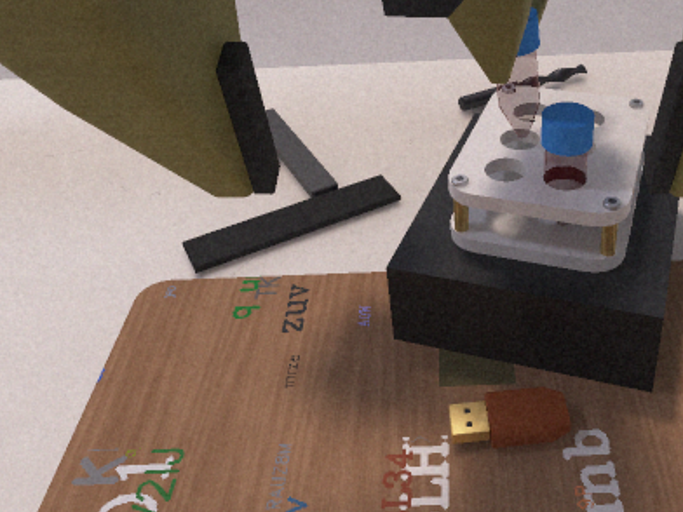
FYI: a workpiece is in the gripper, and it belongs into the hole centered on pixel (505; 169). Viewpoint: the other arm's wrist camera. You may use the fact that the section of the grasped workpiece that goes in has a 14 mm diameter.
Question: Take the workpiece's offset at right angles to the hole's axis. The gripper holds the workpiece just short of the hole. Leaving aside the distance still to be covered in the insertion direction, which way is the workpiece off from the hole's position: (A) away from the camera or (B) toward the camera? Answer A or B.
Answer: A
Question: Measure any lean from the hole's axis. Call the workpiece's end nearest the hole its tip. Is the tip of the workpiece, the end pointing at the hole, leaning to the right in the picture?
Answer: Yes
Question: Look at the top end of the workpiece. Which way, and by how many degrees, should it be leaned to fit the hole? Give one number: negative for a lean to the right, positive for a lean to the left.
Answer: -6°
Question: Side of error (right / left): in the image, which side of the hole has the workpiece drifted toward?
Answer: Right
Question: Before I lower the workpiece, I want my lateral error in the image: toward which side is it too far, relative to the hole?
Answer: The right.
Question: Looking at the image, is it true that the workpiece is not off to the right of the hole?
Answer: No
